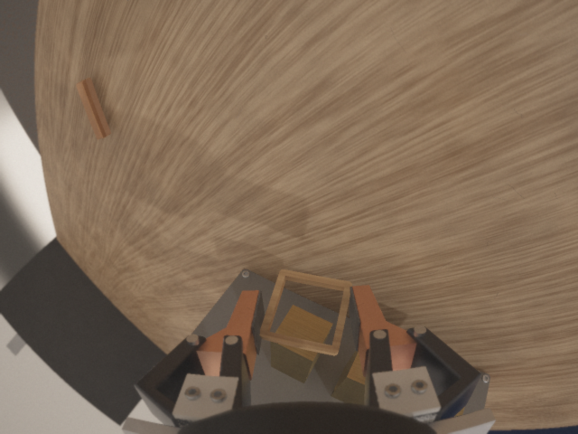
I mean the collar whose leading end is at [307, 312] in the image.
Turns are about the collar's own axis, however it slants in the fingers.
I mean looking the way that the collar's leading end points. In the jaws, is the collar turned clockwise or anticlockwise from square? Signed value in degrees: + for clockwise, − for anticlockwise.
15
